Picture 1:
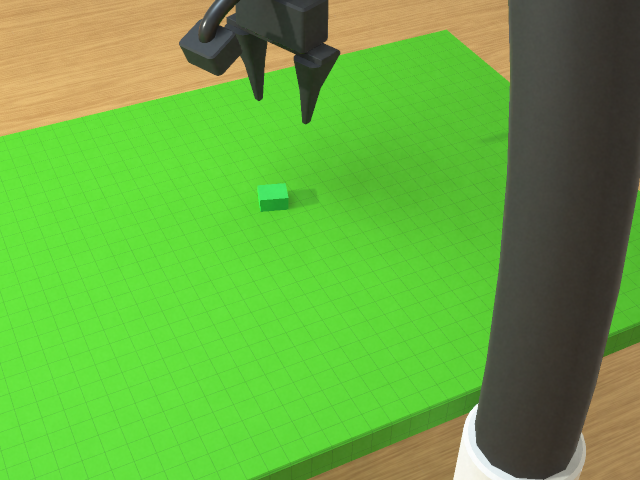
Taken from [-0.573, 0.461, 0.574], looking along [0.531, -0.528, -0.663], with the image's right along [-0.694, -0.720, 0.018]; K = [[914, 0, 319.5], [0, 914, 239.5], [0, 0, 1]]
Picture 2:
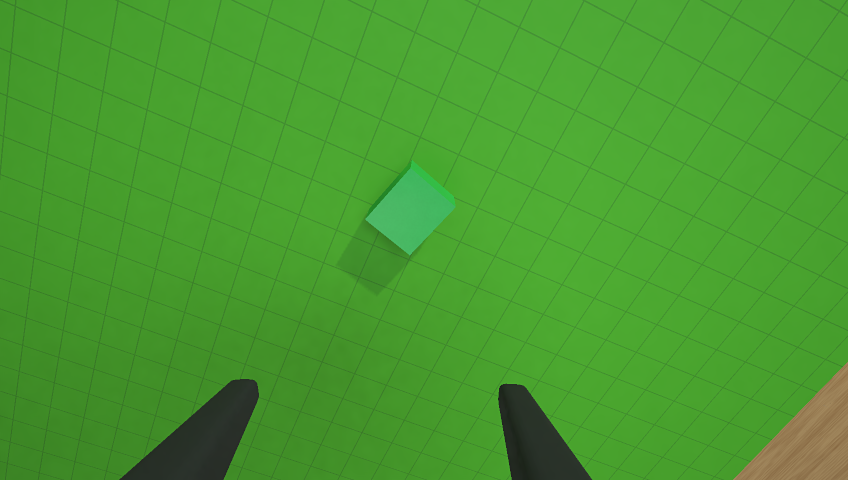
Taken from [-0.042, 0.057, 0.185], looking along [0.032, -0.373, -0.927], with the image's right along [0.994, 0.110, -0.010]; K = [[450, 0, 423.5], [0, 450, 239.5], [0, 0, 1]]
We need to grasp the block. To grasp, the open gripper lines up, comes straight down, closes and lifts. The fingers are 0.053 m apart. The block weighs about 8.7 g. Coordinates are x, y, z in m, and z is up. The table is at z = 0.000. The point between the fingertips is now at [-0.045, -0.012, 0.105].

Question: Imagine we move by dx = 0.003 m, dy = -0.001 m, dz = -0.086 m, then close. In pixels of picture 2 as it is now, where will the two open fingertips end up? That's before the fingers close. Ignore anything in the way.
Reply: [341, 246] and [474, 248]

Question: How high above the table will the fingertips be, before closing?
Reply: 0.019 m

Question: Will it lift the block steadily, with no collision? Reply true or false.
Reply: false

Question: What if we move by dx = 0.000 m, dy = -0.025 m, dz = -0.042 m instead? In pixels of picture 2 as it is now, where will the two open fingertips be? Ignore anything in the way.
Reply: [305, 363] and [467, 365]

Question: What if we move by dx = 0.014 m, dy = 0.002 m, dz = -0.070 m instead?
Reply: [365, 258] and [511, 260]

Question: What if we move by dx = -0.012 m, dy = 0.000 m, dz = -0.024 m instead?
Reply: [245, 323] and [441, 326]

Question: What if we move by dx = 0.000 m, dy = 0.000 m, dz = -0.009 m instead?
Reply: [271, 364] and [493, 367]

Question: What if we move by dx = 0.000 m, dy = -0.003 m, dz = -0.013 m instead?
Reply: [276, 363] and [489, 367]

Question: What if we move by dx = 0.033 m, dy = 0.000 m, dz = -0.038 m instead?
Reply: [412, 314] and [588, 317]

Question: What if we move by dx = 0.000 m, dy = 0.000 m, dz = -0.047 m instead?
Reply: [310, 288] and [477, 291]
